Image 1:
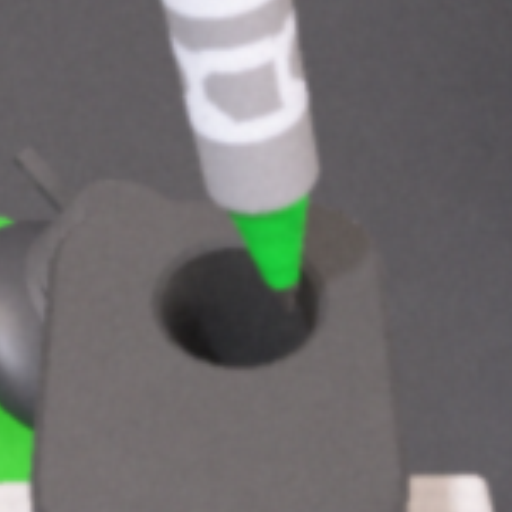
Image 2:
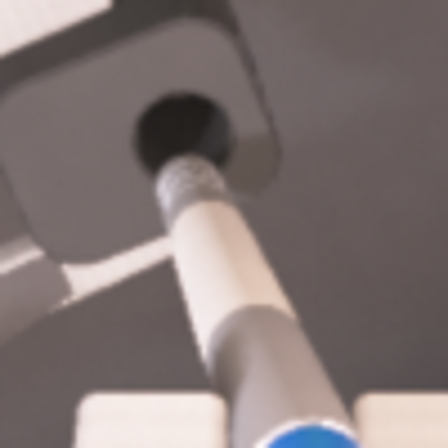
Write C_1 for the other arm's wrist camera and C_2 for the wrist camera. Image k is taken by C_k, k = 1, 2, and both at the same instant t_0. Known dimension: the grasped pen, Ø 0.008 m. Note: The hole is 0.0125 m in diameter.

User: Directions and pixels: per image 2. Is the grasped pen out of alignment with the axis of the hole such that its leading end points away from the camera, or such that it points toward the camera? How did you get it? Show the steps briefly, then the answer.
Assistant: If it were straight, the grasped pen would be seen about 18° from end-on
It's seen about 9° from end-on
Its back end leans 18 - 9 = 9° toward the camera, so its leading end points away from the camera
Answer: away

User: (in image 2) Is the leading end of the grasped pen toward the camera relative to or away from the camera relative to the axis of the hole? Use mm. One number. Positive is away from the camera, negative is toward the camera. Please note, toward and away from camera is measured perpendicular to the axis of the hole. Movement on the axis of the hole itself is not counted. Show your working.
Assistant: Image 2: leading end at (182, 172), hole at (183, 140)
Image 1: leading end at (288, 308), hole at (239, 299)
Let g be the gap along the axis, d the offset away from image 2's camera, and s the offset to the right in image 2
s ≈ -0.8 mm
In image 2 it looks 4.1 mm out along the axis: 0.3 g + 0.95 d + 0.01 s = 4.1
In image 1 it looks -0.6 mm out along the axis: 0.65 g - 0.16 d + 0.74 s = -0.6
Solving: g = 1.0 mm, d = 4.0 mm
Answer: 4.0

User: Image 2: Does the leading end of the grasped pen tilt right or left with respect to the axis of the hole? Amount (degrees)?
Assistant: left, 2 degrees

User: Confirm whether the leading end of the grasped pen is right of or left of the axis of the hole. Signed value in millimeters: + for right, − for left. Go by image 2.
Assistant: -0.8
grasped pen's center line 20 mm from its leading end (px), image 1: (247, 103)
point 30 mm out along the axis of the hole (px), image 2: (196, 217)
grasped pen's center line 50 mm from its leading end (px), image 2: (210, 239)
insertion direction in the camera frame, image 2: [-0.11, -0.25, 0.96]
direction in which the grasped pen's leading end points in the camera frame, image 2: [-0.13, -0.07, 0.99]
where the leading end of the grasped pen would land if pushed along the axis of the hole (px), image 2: (182, 169)
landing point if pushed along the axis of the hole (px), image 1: (287, 315)
